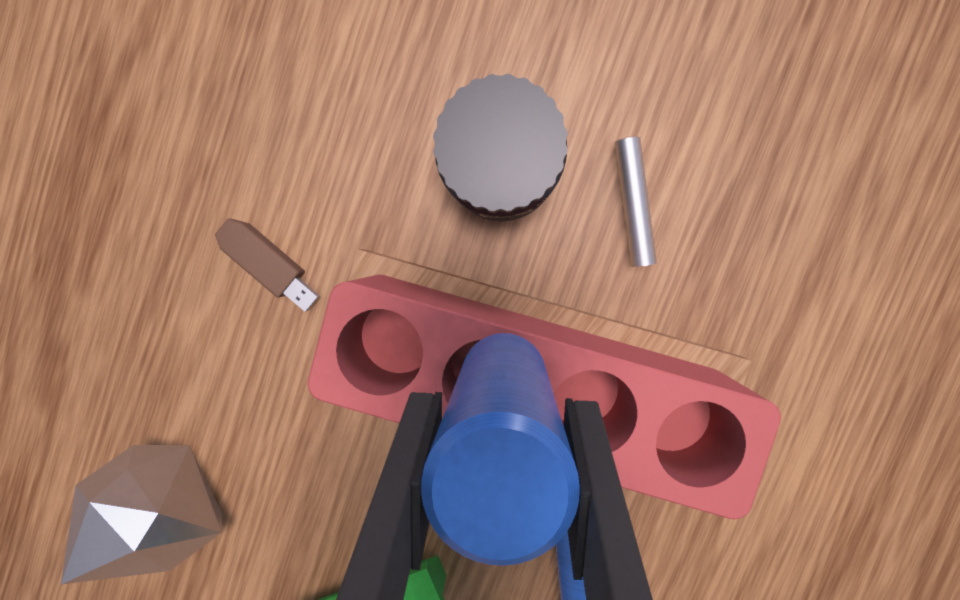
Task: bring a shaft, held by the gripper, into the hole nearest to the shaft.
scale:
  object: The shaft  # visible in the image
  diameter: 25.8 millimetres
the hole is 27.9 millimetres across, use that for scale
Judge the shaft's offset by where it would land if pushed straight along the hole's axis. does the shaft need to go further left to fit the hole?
yes

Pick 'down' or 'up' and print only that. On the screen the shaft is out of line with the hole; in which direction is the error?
up
